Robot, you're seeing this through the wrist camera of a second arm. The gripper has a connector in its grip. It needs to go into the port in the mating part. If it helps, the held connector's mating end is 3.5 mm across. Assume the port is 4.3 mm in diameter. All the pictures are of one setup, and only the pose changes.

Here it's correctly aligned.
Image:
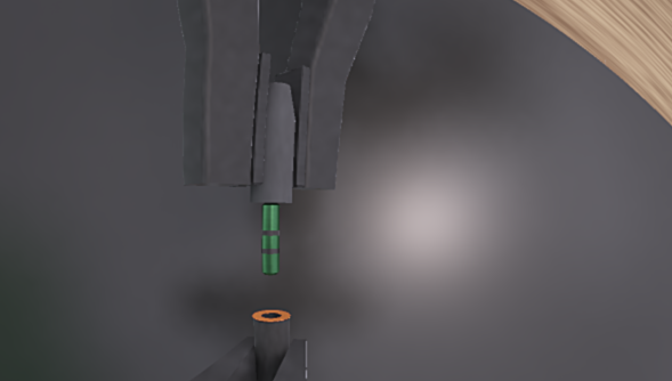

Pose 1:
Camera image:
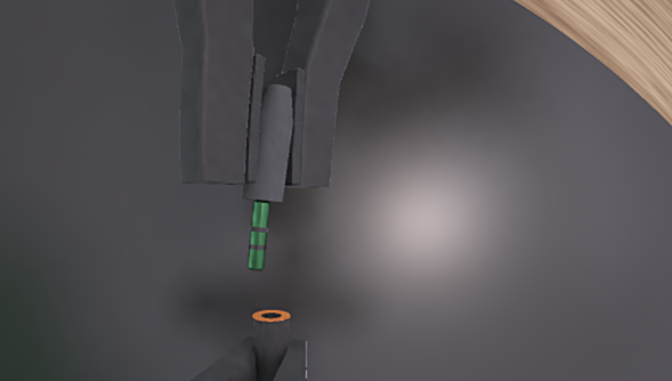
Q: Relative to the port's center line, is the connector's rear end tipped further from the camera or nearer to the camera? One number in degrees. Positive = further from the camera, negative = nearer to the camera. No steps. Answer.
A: 1
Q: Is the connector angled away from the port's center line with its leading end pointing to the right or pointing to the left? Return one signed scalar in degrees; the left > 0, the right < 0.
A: 5
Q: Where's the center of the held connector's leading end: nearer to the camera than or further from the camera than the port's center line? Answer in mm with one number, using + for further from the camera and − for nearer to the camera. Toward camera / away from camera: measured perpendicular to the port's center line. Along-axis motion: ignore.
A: 2
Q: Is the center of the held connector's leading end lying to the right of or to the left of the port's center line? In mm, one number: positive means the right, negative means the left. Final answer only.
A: -3

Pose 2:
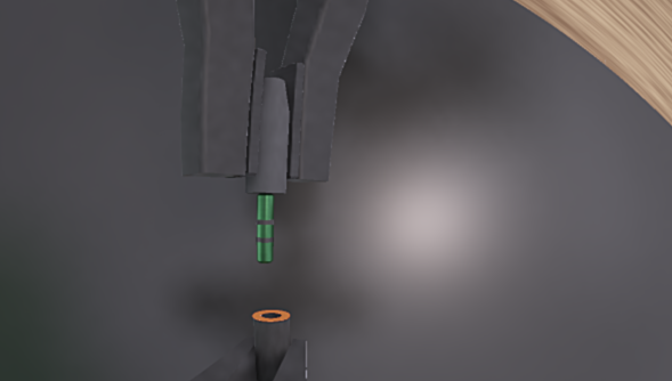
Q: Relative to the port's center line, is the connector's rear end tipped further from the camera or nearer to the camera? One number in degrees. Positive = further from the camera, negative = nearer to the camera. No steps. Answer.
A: 0
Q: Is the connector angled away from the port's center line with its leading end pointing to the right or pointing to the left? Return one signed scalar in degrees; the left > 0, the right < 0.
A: 0
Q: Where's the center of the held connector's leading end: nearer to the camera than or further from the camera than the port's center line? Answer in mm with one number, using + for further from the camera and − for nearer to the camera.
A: 3
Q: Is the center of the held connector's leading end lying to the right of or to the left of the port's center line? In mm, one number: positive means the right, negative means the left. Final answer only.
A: -1

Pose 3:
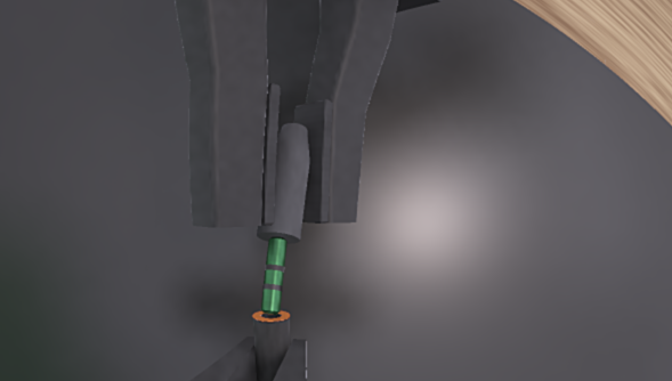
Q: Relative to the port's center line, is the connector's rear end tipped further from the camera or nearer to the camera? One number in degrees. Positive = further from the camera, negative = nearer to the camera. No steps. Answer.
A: 19
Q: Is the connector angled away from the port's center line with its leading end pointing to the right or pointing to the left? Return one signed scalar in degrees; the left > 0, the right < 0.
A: 7
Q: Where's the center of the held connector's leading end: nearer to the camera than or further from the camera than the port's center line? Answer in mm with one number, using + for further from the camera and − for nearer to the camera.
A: -8
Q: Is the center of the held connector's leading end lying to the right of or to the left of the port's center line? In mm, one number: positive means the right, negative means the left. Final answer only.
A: 0

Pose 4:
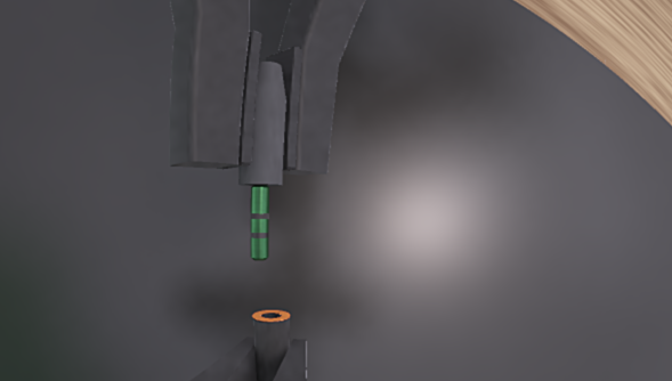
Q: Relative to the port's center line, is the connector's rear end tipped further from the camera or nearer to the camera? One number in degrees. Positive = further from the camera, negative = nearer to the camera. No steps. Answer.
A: 0
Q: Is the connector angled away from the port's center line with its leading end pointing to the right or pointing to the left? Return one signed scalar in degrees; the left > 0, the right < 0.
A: 0
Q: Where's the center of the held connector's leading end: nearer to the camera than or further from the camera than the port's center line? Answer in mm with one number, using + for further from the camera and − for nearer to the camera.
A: -3
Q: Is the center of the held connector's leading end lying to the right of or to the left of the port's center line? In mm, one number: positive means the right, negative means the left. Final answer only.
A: -2

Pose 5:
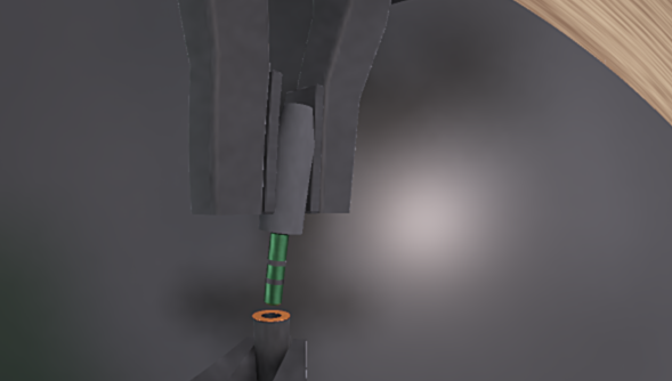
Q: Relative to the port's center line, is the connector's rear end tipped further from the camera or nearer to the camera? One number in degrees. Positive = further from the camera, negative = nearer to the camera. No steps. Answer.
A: -2
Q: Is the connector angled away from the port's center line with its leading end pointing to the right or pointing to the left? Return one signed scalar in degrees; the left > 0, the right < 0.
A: 6
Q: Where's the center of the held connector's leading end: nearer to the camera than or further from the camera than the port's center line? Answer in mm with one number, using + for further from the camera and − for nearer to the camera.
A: -4
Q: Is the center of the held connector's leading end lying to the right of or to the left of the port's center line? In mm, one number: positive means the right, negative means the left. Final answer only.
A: 0

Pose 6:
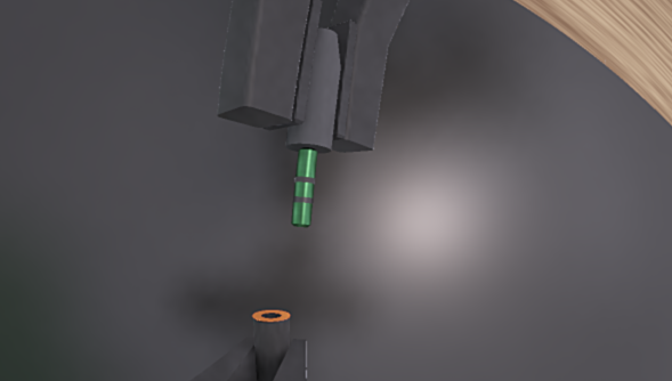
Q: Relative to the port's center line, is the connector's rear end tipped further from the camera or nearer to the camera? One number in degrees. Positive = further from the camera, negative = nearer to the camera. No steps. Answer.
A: 3
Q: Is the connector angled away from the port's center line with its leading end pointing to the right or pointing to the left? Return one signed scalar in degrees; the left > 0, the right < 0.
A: 4
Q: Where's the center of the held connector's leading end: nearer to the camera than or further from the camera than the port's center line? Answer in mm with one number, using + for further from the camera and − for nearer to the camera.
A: -7
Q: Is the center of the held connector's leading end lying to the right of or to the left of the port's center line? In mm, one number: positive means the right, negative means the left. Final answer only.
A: 6
